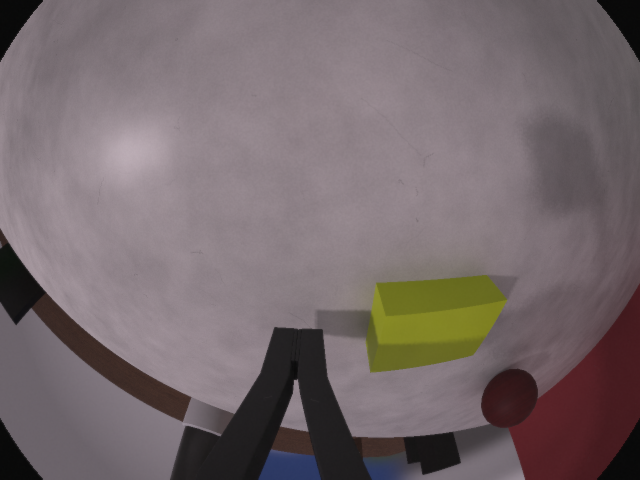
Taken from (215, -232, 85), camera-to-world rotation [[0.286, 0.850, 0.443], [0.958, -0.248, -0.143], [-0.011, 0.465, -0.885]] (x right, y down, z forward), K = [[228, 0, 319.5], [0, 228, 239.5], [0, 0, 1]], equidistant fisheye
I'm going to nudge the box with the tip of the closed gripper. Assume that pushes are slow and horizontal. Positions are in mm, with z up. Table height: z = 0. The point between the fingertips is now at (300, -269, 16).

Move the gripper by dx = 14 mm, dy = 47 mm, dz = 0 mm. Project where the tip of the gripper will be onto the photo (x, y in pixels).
(396, 337)

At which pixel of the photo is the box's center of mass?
(433, 325)

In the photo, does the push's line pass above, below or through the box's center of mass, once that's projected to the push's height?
Through it

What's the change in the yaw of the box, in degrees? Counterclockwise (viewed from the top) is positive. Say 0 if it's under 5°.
0

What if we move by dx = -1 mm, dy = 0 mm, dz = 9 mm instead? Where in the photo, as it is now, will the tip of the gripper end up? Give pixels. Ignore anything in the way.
(297, 353)
